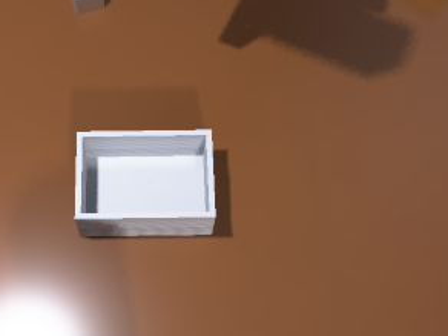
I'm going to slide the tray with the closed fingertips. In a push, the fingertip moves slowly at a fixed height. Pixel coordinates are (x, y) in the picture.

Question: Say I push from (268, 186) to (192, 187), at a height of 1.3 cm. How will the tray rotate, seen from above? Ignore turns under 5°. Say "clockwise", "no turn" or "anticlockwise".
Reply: no turn
